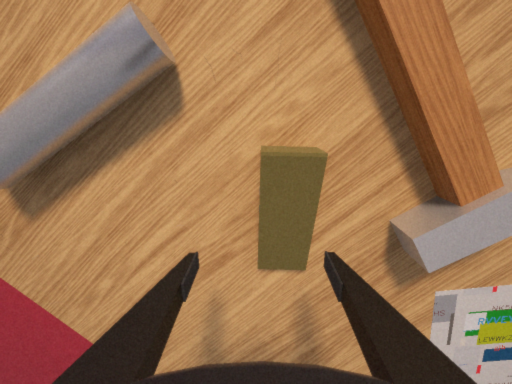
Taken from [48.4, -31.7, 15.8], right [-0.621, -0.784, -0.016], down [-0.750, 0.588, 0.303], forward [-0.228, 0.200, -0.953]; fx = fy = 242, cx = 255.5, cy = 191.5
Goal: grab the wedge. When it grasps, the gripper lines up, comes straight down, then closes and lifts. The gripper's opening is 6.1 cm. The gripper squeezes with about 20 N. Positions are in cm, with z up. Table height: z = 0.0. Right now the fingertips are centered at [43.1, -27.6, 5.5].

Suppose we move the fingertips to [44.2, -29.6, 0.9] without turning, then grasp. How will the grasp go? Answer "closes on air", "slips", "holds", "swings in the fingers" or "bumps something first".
holds

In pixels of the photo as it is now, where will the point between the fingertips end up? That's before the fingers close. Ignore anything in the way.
[274, 189]
